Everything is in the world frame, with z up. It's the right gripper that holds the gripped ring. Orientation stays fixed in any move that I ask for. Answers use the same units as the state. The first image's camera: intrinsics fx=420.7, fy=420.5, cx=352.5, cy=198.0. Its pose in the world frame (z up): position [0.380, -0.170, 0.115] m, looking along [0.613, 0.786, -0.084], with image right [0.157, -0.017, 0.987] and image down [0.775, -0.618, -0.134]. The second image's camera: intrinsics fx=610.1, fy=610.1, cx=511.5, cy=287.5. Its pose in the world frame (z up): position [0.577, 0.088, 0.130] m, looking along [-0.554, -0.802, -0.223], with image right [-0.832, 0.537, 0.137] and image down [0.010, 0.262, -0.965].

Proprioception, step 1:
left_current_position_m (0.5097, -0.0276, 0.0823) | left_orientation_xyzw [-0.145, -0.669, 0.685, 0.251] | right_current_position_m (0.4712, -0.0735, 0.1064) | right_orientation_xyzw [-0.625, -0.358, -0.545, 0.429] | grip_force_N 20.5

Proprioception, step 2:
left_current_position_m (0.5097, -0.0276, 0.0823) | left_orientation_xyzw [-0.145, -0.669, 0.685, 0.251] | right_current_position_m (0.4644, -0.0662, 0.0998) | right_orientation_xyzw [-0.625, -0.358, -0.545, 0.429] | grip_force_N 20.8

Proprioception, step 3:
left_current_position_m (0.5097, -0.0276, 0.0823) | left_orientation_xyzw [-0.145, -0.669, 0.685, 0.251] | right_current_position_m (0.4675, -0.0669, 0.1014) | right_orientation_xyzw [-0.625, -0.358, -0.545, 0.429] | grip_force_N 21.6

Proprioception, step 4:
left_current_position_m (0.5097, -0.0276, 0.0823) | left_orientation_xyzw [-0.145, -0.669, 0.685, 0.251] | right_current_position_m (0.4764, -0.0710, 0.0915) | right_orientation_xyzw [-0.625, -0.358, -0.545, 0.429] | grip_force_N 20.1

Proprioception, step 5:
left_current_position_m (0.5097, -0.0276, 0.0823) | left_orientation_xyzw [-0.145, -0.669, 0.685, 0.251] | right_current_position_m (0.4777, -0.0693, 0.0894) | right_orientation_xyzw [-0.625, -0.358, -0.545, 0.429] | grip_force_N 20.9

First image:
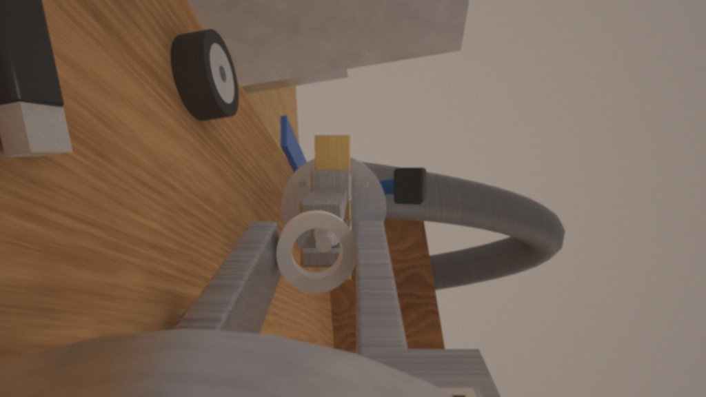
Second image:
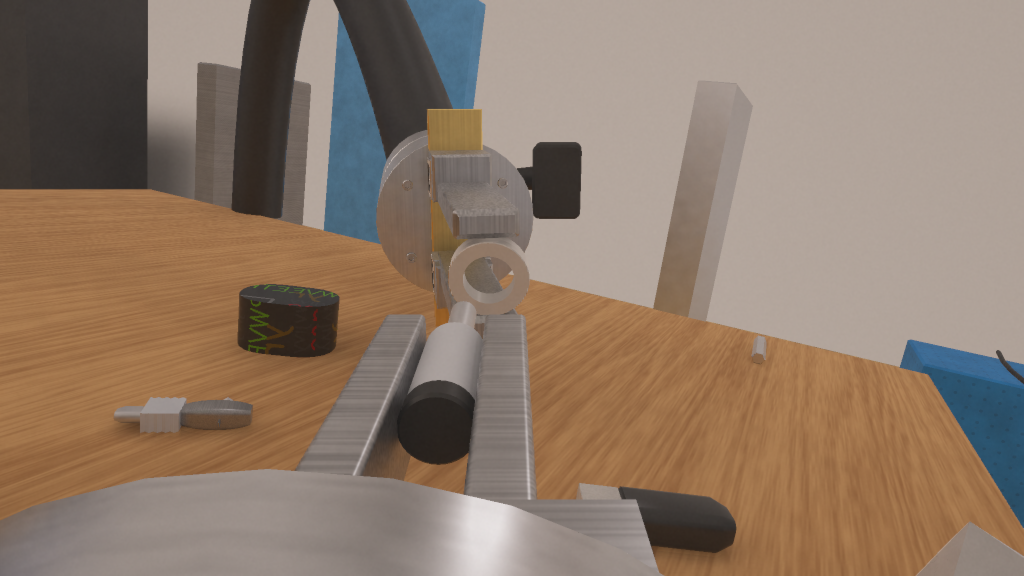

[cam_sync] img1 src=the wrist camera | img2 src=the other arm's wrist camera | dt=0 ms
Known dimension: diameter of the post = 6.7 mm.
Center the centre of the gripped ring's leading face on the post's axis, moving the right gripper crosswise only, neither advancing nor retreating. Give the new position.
(0.4822, -0.0722, 0.0888)
